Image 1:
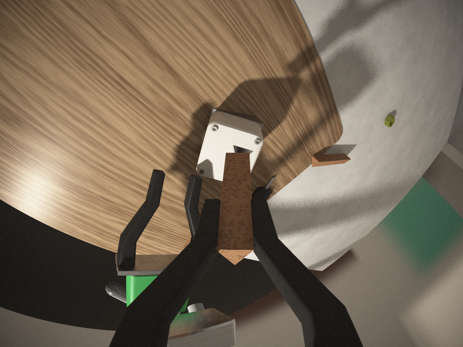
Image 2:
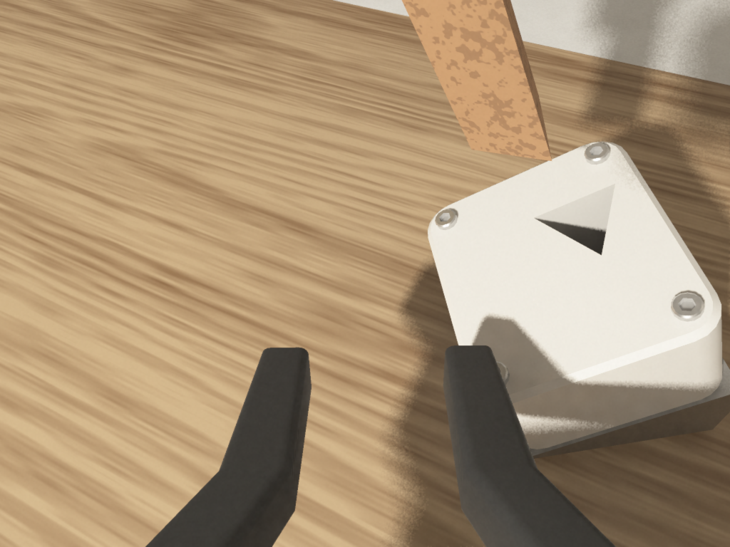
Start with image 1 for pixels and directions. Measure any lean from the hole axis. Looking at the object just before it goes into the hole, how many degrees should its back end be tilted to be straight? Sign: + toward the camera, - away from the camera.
+4°

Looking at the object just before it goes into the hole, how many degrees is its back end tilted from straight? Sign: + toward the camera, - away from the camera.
-4°

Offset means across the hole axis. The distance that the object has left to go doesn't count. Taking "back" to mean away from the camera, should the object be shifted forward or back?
back

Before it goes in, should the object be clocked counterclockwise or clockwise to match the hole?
clockwise

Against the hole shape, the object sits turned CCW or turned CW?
CCW

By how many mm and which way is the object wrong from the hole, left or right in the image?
2.8 mm left

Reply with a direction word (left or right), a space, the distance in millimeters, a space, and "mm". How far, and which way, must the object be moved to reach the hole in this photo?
right 2.8 mm

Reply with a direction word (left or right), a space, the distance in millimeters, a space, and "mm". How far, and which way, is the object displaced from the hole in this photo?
left 2.8 mm
